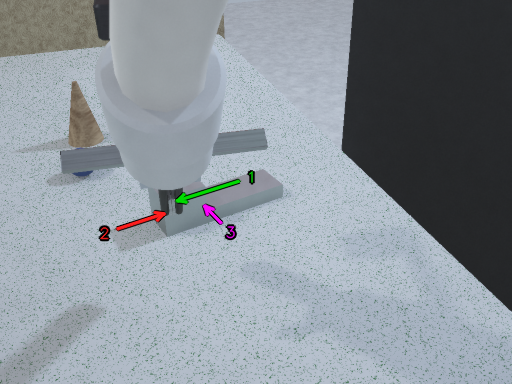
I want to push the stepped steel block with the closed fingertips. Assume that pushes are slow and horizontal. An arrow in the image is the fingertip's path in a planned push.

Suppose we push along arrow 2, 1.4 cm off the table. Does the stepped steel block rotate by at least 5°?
No
